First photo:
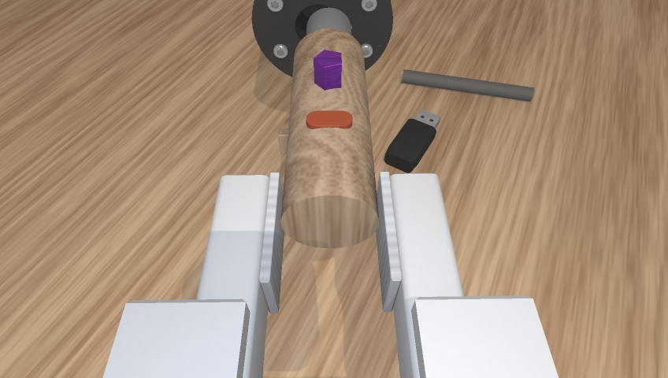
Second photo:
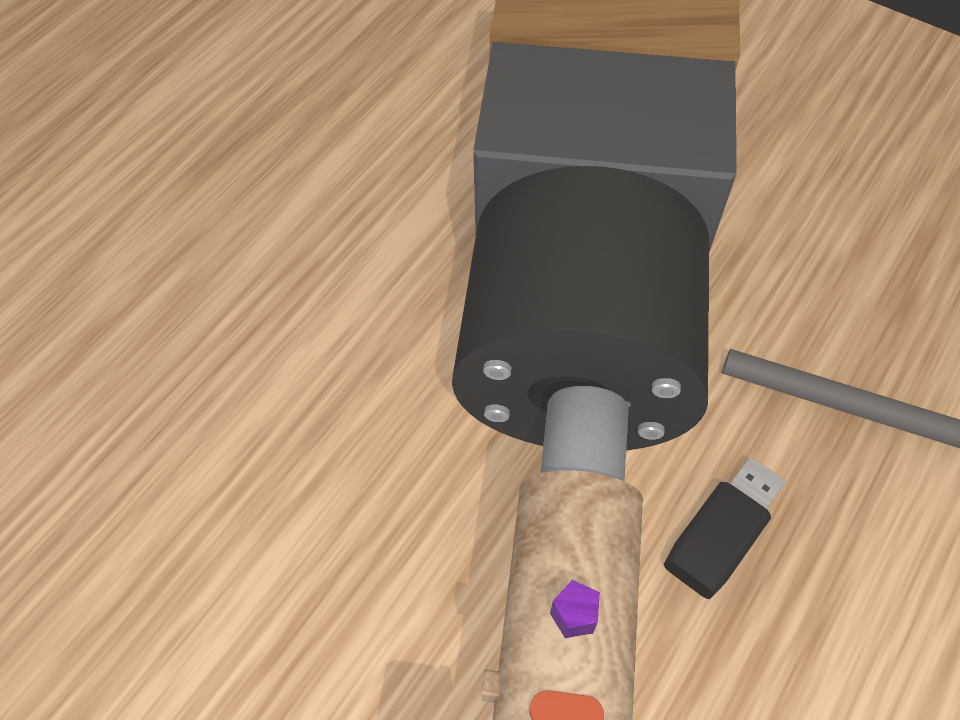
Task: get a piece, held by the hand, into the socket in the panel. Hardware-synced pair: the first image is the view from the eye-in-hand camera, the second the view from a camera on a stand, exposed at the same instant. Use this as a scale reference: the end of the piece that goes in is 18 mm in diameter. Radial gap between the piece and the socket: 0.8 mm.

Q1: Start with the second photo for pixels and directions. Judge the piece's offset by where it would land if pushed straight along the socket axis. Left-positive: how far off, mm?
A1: -4.0 mm
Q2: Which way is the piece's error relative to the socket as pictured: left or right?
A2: Right
